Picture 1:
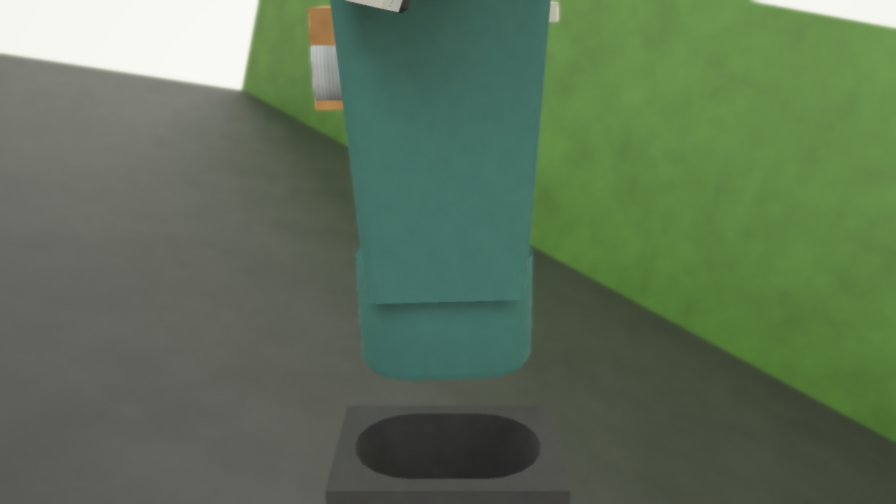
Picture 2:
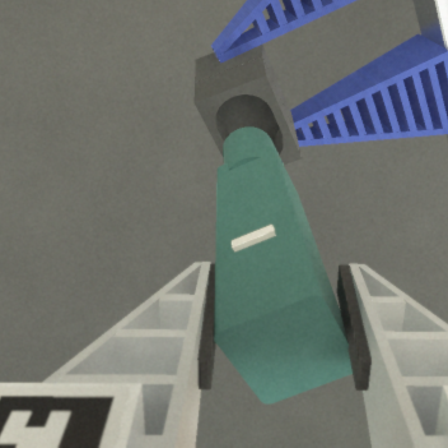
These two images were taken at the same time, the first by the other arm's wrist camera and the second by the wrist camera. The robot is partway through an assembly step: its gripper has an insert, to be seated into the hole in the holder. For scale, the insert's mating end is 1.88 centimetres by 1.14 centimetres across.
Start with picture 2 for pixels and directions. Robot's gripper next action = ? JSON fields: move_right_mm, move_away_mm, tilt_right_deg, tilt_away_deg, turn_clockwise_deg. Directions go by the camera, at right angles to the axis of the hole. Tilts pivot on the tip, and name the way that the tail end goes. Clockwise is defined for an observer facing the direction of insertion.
{"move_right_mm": -0.1, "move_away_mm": -0.1, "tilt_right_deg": -2, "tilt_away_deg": 0, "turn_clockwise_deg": 2}
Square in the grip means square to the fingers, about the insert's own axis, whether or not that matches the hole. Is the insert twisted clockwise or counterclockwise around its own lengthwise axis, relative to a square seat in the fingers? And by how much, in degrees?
counterclockwise, 24°
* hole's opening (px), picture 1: [447, 443]
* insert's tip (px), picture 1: [446, 355]
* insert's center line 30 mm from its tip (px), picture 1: [441, 82]
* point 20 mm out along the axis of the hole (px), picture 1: [447, 281]
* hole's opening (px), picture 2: [250, 132]
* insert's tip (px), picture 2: [253, 158]
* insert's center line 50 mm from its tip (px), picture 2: [287, 336]
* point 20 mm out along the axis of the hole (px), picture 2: [256, 181]
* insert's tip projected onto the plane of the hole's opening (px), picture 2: [250, 132]
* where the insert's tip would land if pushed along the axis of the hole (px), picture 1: [446, 444]
